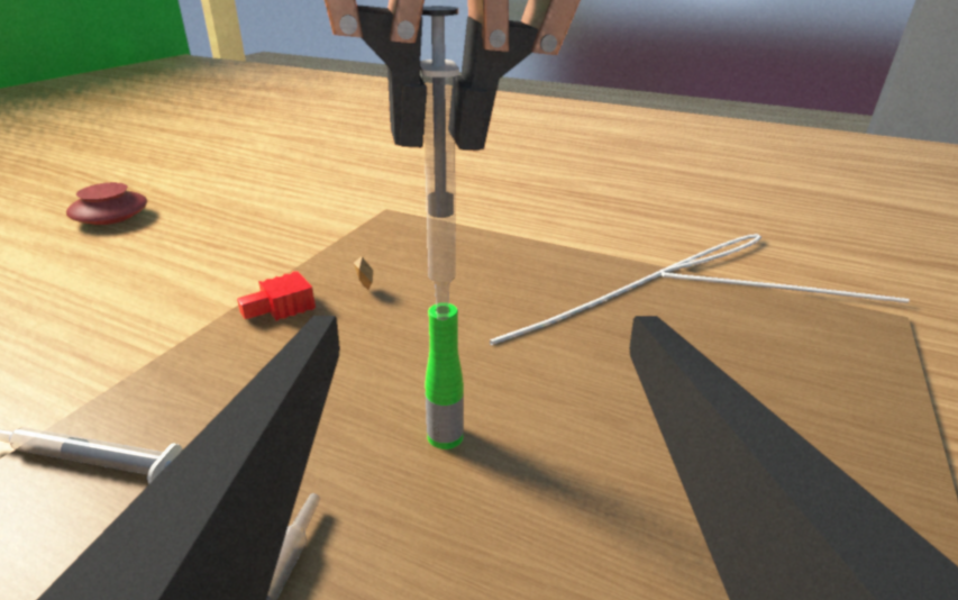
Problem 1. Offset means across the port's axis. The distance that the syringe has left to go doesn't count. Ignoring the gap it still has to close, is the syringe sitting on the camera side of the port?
Yes

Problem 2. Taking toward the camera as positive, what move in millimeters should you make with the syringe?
-5.9 mm
